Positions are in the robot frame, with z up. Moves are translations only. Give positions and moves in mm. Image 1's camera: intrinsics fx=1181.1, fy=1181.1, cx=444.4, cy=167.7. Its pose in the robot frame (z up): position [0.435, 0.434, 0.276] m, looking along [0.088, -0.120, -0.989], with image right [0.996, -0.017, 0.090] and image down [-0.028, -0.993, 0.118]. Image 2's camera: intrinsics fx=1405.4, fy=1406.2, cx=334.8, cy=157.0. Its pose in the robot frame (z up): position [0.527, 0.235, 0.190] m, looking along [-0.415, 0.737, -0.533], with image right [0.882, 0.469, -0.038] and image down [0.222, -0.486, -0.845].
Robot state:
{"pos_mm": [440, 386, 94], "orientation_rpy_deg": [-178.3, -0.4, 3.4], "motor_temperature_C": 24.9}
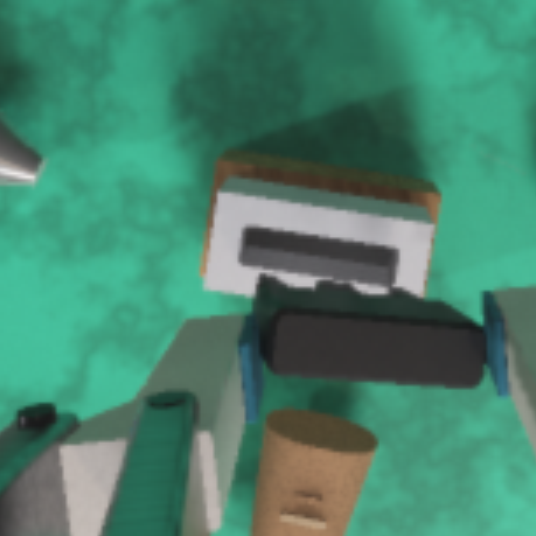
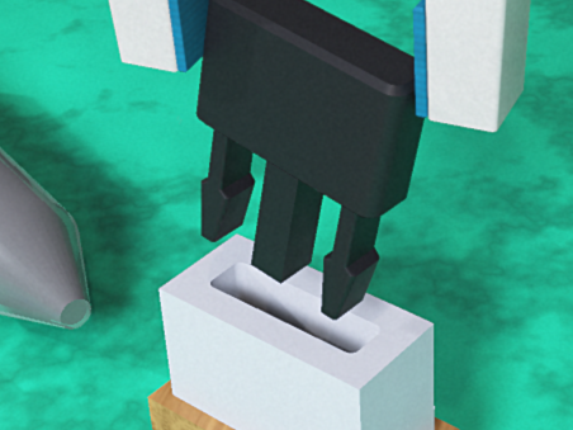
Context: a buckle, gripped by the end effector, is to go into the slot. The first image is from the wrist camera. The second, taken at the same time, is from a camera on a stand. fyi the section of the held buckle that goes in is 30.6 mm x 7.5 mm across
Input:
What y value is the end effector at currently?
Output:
386

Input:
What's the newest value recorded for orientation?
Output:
[-178.3, -0.4, 3.4]

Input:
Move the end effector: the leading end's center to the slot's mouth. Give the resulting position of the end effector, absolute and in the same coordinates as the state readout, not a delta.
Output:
[438, 392, 81]

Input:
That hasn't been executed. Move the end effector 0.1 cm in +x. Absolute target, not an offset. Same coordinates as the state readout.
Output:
[441, 386, 94]
